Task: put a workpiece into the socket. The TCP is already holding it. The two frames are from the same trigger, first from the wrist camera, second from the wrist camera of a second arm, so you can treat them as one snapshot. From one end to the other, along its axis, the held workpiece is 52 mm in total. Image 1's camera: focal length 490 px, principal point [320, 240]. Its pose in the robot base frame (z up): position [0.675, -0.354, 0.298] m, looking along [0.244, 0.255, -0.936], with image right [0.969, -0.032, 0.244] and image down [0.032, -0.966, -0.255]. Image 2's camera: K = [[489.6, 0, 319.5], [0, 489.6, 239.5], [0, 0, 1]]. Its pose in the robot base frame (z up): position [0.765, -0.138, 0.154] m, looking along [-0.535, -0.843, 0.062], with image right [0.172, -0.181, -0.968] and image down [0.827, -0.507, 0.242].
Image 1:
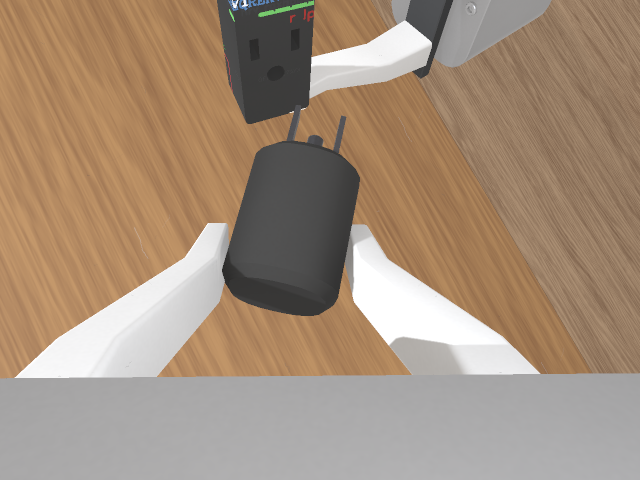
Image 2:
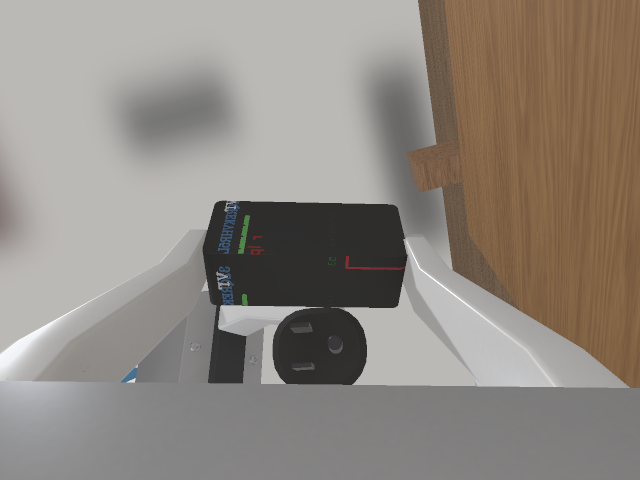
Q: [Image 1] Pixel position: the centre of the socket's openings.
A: [275, 58]

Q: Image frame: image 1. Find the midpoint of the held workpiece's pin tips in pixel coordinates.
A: [318, 127]

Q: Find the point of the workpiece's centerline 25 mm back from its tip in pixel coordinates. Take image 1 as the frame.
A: [300, 202]

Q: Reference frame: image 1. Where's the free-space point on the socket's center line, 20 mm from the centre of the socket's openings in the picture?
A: [300, 106]

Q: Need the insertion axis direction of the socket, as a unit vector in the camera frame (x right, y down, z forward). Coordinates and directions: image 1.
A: [-0.39, -0.83, 0.40]

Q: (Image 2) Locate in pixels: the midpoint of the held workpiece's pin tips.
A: [316, 343]

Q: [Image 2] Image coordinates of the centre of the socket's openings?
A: [305, 276]

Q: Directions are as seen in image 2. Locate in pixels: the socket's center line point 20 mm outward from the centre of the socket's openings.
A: [304, 323]

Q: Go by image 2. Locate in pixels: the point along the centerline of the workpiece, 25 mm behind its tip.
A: [320, 350]

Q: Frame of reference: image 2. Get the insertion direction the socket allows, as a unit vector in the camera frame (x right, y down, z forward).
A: [0.03, -0.78, -0.62]

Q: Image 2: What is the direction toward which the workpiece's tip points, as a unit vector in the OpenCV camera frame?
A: [-0.06, -0.30, -0.95]

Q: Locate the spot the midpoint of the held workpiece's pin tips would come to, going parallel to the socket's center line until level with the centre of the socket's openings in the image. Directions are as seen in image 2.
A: [318, 284]

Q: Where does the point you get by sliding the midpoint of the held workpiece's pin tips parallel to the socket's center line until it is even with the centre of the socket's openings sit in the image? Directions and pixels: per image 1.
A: [285, 65]

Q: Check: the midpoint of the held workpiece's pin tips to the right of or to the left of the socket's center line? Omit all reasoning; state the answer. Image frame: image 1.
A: Right

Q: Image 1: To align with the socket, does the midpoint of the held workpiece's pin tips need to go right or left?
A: Left

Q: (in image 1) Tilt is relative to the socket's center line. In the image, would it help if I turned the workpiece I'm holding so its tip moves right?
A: No

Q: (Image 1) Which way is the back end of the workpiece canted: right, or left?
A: It's canted left.

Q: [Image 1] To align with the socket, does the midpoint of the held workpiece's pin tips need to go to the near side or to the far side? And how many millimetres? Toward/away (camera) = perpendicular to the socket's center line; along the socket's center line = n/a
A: Near side, 5 mm

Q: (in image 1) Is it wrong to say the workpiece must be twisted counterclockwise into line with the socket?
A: No
